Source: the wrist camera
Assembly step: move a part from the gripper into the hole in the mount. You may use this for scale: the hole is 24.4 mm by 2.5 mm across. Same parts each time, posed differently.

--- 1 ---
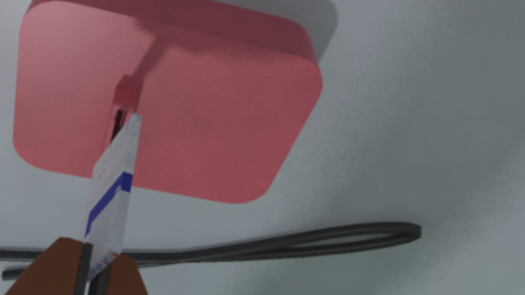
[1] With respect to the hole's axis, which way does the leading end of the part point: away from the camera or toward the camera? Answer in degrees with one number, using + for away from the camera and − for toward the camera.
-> -9

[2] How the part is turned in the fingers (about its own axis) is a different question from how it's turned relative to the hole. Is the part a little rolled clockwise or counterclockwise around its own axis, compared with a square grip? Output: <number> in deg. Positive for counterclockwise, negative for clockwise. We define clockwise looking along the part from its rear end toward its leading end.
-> 0

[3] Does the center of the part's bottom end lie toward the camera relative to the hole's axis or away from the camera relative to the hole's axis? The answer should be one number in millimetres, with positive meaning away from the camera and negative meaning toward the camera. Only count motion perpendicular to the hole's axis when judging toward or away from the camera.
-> -13.5

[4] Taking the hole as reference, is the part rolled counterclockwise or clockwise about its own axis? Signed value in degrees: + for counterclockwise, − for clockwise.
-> -14

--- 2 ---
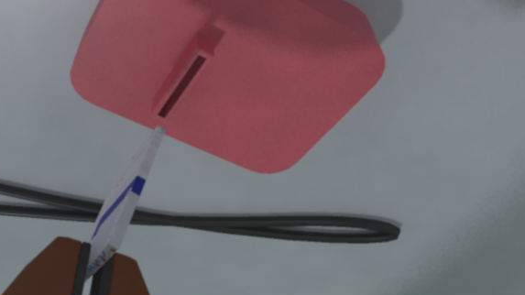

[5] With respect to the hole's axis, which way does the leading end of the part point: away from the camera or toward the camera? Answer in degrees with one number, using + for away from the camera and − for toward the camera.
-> -2

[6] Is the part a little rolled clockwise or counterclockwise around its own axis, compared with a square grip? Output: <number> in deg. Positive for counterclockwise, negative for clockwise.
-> -1

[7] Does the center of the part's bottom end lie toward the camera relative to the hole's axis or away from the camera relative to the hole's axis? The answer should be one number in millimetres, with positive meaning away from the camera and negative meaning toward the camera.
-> +1.7

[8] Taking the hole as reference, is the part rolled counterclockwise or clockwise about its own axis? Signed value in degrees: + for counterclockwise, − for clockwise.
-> -1

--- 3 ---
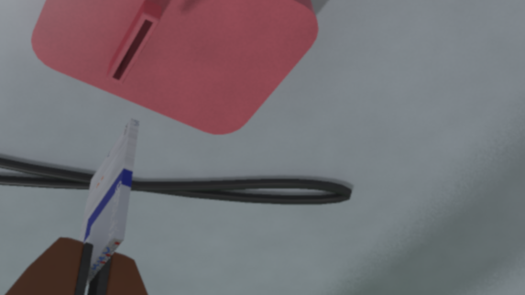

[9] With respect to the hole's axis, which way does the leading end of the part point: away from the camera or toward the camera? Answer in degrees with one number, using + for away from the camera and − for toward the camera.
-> 0

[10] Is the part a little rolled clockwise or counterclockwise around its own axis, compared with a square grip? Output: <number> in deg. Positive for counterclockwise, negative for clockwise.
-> 0

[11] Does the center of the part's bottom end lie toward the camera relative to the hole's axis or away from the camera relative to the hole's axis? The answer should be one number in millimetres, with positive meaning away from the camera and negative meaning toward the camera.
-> 0.0

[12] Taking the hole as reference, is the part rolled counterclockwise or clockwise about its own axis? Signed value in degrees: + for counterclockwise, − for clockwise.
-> 0

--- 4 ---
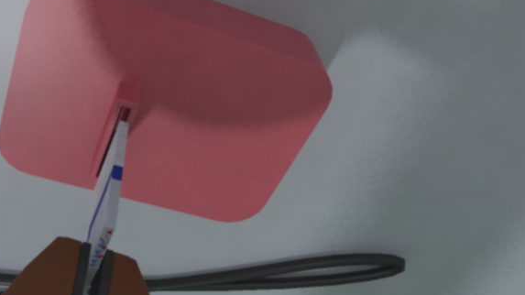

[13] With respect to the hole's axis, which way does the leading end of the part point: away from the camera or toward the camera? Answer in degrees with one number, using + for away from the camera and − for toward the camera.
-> 0

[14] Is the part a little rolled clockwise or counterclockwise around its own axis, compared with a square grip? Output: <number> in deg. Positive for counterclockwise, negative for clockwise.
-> +8

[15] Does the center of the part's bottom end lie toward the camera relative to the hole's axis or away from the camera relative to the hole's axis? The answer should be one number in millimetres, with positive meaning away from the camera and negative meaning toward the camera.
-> 0.0

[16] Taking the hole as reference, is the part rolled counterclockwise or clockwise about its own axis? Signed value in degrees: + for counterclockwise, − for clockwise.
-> 0

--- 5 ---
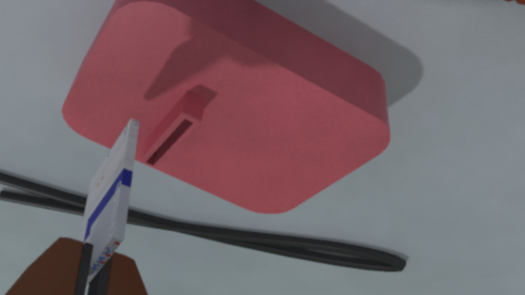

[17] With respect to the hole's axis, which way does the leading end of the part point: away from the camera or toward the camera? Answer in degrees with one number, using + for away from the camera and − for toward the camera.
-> +10

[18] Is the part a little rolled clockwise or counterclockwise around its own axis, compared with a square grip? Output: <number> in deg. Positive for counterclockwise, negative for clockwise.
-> 0

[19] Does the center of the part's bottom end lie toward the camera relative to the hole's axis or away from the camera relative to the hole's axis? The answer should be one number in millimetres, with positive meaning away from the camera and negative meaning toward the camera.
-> -6.9

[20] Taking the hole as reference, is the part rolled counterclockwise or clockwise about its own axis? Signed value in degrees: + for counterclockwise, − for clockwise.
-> 0

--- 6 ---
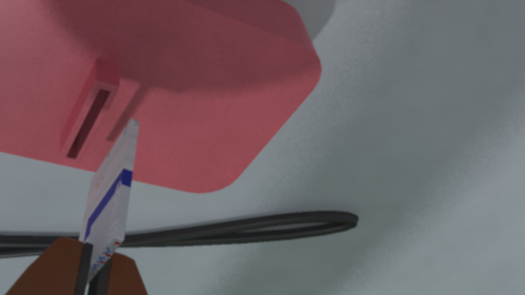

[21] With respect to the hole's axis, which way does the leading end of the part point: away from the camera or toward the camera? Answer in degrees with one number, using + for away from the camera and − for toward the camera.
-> +3

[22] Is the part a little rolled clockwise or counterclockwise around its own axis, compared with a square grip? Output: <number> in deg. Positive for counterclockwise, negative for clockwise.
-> 0

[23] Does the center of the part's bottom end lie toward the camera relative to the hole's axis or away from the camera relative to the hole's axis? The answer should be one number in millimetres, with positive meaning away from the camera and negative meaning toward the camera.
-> +6.9

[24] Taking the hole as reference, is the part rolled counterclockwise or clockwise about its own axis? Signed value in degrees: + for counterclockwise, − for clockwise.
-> -2

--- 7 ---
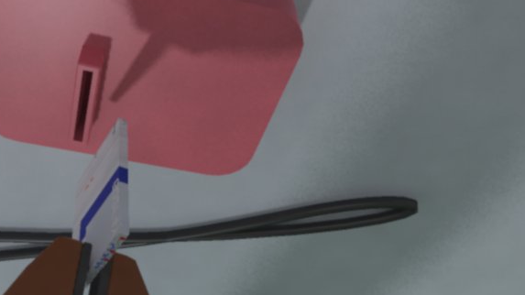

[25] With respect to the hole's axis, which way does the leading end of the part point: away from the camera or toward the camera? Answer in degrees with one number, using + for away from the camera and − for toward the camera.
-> +3

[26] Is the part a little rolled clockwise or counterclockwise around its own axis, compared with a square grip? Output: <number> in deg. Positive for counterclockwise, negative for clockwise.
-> -2

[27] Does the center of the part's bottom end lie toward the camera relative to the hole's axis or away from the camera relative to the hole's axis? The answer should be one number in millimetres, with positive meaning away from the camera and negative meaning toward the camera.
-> +2.0

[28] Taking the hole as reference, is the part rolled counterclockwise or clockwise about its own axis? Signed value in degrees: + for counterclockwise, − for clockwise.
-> -17

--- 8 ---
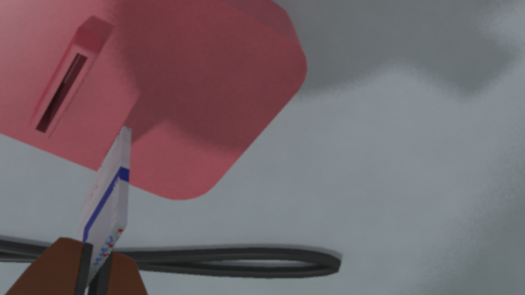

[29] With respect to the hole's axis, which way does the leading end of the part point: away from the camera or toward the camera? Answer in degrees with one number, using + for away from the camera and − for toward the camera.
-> +6

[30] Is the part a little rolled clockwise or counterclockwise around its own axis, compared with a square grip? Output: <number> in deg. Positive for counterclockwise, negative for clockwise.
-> 0

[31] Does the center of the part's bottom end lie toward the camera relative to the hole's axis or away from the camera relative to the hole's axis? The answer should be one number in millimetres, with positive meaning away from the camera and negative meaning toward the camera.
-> +16.5

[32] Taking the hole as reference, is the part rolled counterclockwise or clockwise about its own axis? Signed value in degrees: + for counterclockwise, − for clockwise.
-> +2
